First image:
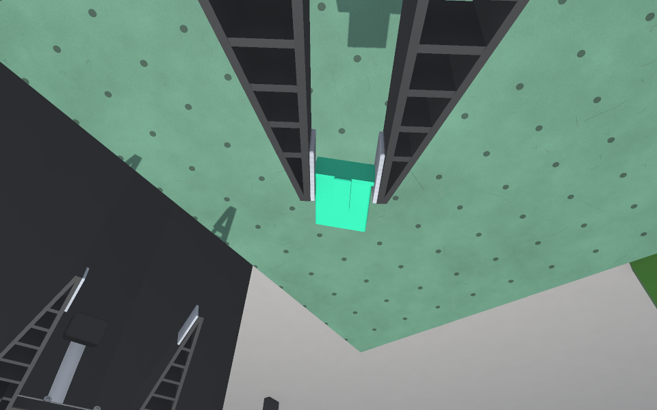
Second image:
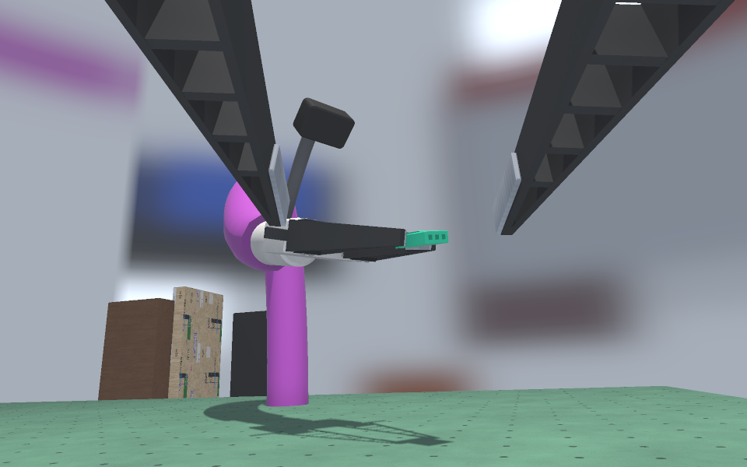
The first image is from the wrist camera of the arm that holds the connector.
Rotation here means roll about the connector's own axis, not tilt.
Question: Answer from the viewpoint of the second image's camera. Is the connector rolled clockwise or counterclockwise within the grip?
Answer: counterclockwise

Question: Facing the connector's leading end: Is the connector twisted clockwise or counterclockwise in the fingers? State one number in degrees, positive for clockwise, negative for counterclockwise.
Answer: -9

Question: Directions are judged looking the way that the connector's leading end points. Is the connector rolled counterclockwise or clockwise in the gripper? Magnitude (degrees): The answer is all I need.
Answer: clockwise, 9 degrees

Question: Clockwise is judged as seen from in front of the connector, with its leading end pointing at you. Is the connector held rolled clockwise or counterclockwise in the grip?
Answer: counterclockwise

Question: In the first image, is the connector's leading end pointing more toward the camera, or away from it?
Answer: away
